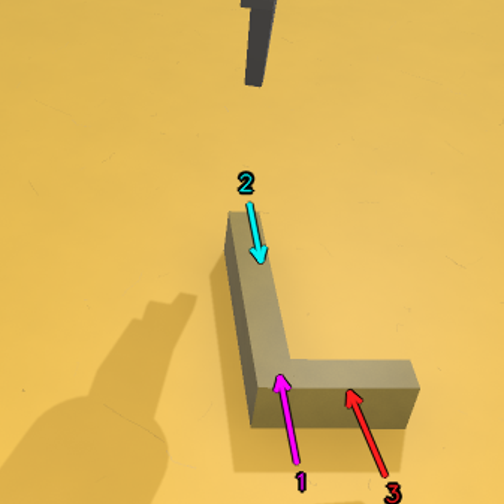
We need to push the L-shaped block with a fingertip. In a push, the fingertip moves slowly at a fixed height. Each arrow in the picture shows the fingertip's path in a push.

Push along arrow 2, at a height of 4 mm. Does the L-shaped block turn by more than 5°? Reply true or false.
false
